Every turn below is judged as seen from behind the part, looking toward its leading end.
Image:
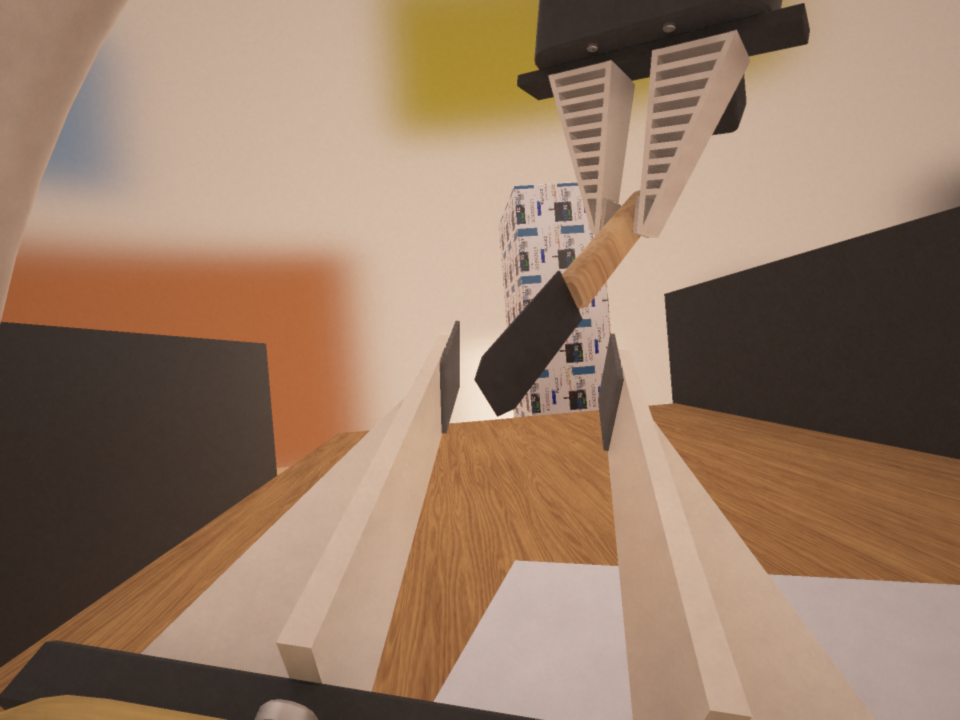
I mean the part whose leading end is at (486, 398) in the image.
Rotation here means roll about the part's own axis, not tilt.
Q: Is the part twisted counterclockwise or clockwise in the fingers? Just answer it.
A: clockwise
